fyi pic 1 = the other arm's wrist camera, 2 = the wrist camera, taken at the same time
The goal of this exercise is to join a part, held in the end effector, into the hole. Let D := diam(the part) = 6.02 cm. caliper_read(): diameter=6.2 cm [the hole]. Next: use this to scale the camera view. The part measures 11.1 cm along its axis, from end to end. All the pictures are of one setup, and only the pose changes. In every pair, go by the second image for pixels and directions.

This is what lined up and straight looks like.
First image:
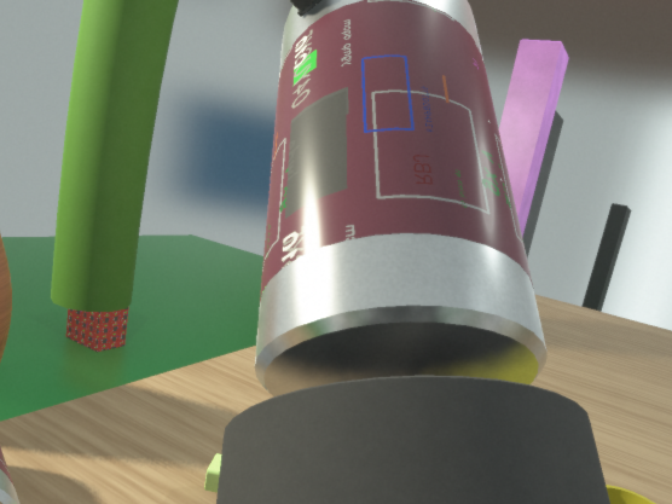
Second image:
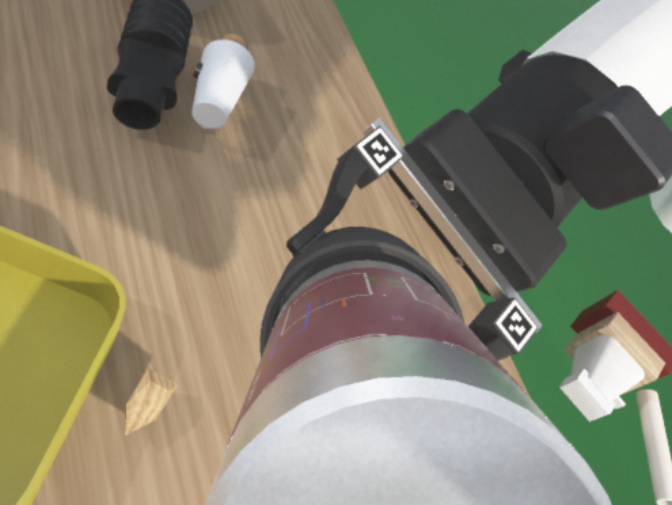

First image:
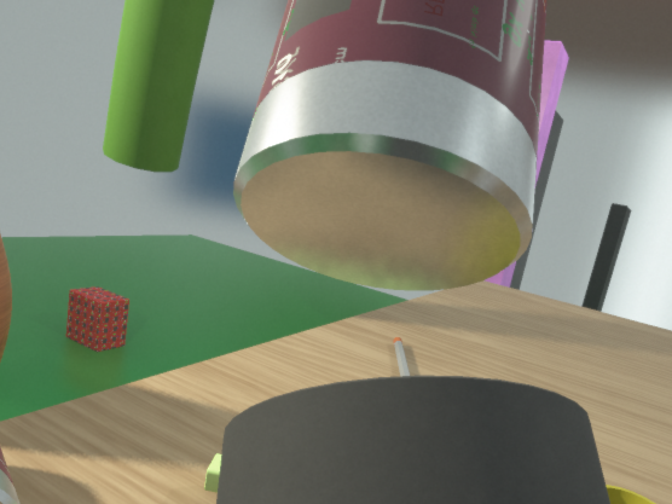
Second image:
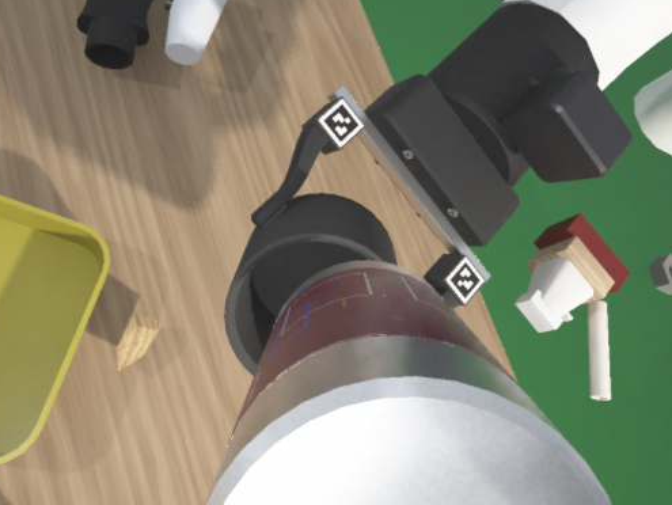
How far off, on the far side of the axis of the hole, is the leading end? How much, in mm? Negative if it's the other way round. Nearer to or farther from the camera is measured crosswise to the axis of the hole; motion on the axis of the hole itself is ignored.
-7.8
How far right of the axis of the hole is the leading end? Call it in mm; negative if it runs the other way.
16.9
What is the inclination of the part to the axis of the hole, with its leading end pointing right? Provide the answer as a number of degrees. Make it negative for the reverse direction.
-1
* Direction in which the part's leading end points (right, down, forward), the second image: [0.00, -0.01, 1.00]

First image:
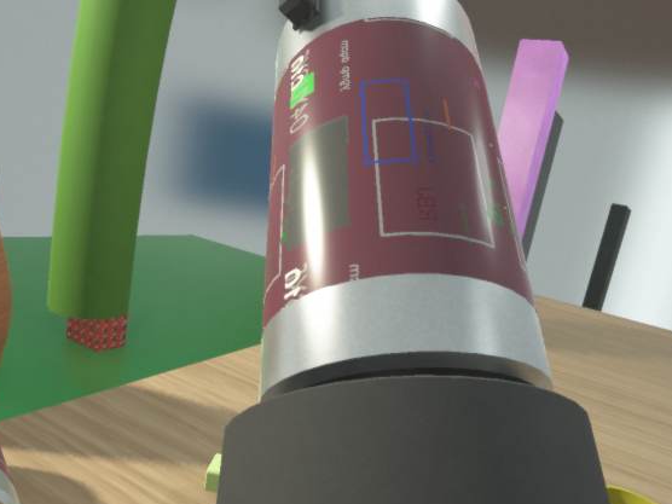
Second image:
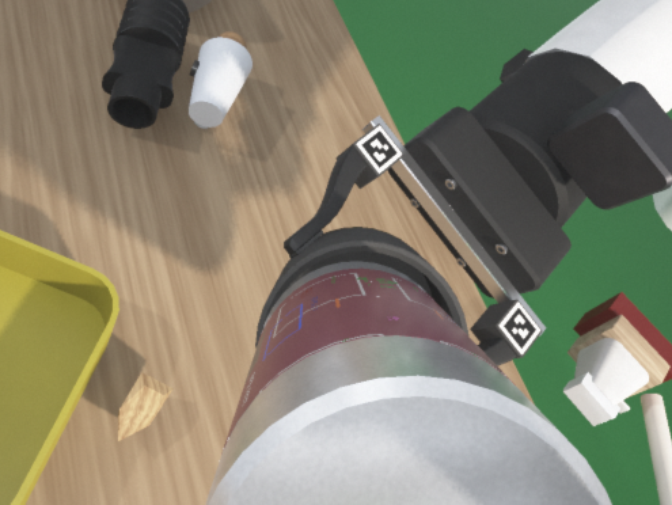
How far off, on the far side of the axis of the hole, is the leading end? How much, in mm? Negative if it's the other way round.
0.5
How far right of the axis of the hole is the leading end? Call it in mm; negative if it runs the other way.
-2.8
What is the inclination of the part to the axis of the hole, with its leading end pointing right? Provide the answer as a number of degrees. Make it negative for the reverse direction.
-2
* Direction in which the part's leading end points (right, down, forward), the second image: [-0.03, -0.01, 1.00]

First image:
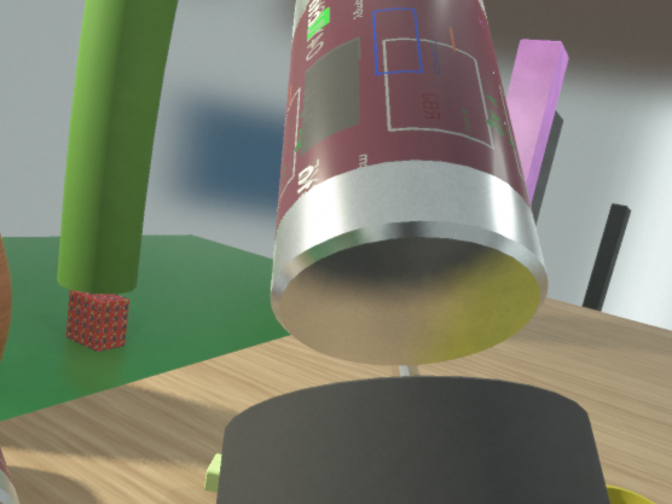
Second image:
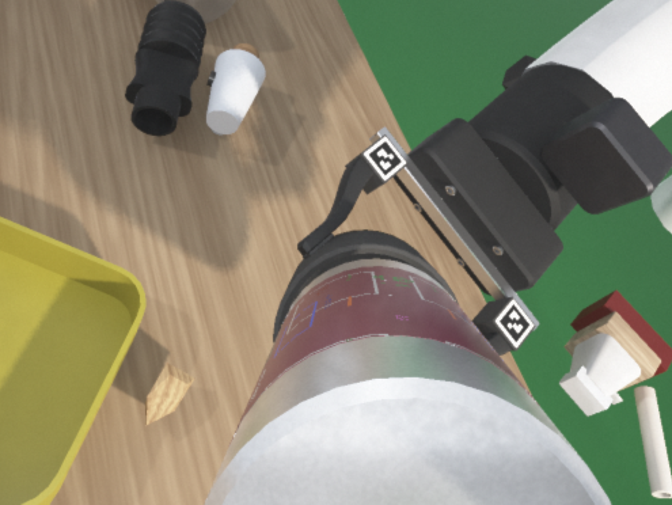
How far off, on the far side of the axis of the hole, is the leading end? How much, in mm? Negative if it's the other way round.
-3.3
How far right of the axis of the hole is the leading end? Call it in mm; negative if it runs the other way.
0.9
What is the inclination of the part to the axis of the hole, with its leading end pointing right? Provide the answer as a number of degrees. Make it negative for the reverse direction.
1
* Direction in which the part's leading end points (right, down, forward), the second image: [0.03, -0.02, 1.00]

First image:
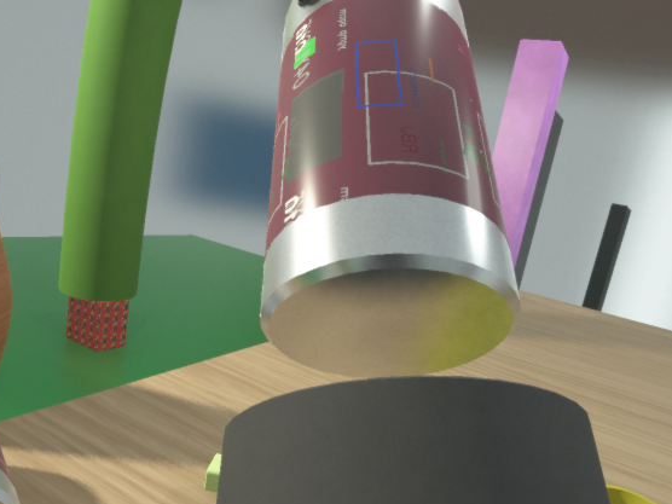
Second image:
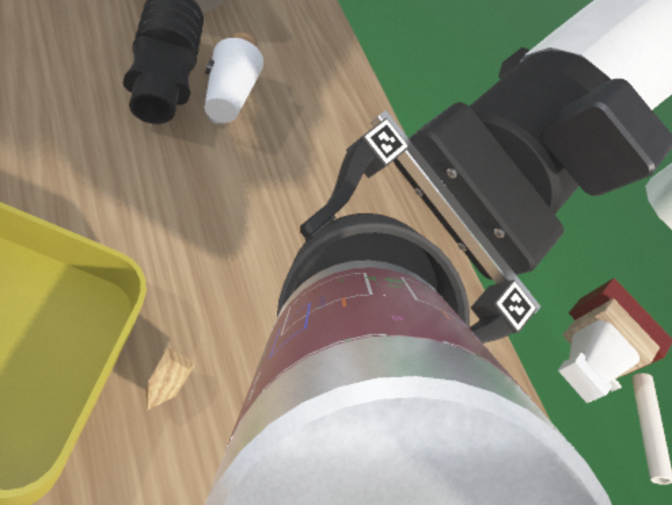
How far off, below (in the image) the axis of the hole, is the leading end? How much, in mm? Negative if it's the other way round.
4.7
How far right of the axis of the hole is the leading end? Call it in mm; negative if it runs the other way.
-4.3
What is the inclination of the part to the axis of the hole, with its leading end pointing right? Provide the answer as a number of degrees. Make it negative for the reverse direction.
0
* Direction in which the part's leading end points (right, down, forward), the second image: [0.00, -0.01, 1.00]
